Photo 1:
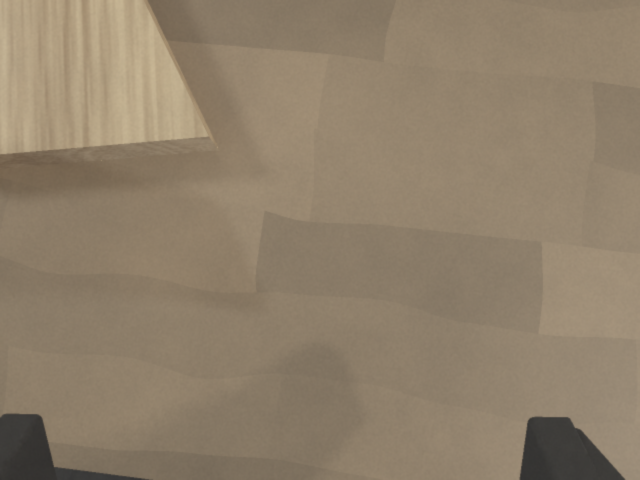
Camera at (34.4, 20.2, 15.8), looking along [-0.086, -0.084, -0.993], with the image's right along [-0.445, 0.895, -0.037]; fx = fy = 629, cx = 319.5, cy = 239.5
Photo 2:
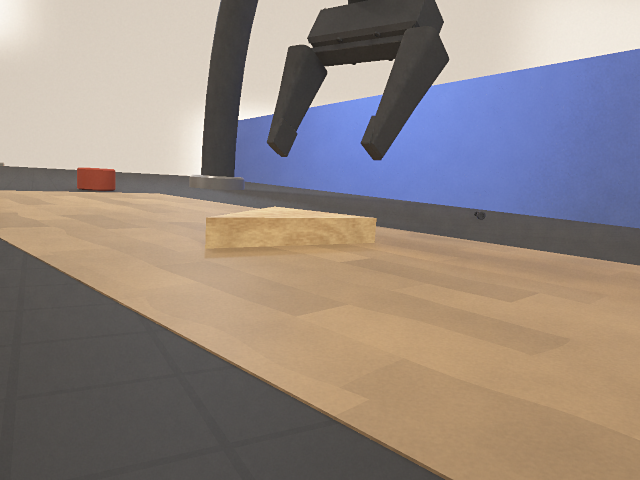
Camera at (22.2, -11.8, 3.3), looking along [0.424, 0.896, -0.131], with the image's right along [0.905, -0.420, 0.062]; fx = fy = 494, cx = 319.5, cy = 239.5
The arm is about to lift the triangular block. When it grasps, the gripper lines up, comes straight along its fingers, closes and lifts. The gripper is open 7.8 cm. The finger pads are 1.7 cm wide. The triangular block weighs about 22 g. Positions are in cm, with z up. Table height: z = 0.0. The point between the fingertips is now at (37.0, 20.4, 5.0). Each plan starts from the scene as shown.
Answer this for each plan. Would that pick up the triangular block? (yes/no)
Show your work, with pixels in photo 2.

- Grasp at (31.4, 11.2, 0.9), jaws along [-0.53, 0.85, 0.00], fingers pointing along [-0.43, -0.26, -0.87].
Open fingertips: (233, 212) and (358, 228)
Their height above the table: 0.9 cm
Way in: clear.
The fingers overlap it by 0.9 cm from their tips.
Width at the pads: 5.4 cm
Once gripped, the pads press on it about 25° from head-on.
Weight: about 22 g
Center of mass: (290, 226)
The pads can hold that.
Answer: yes

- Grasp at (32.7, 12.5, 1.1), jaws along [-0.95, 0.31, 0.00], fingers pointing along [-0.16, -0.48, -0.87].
Open fingertips: (230, 210) and (375, 218)
Their height above the table: 1.1 cm
Way in: clear.
The fingers overlap it by 0.6 cm from their tips.
They meet a corner or a slope.
That's too steep for friction to hold.
Answer: no

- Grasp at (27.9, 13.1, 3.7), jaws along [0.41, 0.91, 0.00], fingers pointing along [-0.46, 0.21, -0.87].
Open fingertips: (229, 161) and (197, 156)
Their height above the table: 3.7 cm
Way in: clear.
Between the pads: nothing. They close 4.0 cm to the side of it.
Answer: no

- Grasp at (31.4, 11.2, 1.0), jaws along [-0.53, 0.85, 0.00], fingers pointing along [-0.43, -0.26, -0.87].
Open fingertips: (233, 212) and (358, 227)
Their height above the table: 1.0 cm
Way in: clear.
The fingers overlap it by 0.8 cm from their tips.
Width at the pads: 5.3 cm
Once gripped, the pads press on it about 25° from head-on.
Weight: about 22 g
Center of mass: (290, 226)
The pads can hold that.
Answer: yes

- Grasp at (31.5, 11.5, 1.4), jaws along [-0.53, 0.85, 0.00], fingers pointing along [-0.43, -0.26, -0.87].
Open fingertips: (235, 203) and (359, 217)
Their height above the table: 1.4 cm
Way in: clear.
The fingers overlap it by 0.3 cm from their tips.
Width at the pads: 5.4 cm
Once gripped, the pads press on it about 25° from head-on.
Weight: about 22 g
Center of mass: (290, 226)
The pads can hold that.
Answer: yes
